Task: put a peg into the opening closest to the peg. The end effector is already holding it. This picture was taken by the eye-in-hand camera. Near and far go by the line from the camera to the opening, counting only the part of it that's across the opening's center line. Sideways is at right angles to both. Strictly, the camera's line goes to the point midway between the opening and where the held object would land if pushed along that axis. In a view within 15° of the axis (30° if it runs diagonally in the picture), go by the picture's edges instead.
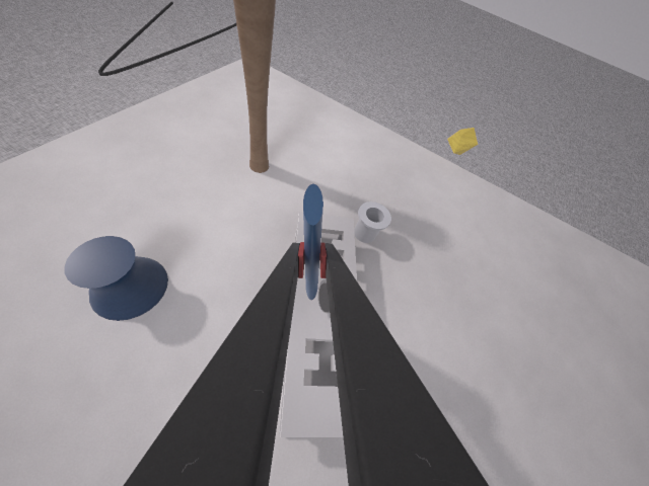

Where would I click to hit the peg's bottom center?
(311,284)

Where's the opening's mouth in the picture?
(326,295)

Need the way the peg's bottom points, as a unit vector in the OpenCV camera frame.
[-0.05, 0.53, 0.85]

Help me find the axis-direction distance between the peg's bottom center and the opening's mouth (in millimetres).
14

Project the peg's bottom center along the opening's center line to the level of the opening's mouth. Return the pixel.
(308,292)

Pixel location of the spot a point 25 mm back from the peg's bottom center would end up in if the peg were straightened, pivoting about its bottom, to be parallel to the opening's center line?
(318,265)

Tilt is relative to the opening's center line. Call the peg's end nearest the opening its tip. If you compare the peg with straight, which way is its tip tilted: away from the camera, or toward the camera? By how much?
Away from the camera, 3 degrees

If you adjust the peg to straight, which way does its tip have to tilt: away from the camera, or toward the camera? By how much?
Toward the camera, 3 degrees

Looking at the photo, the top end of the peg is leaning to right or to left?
left

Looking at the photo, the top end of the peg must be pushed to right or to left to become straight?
right

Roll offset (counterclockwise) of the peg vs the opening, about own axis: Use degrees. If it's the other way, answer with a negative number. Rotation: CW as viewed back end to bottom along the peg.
1

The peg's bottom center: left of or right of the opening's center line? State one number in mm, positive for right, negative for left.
-11

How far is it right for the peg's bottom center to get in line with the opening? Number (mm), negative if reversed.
11
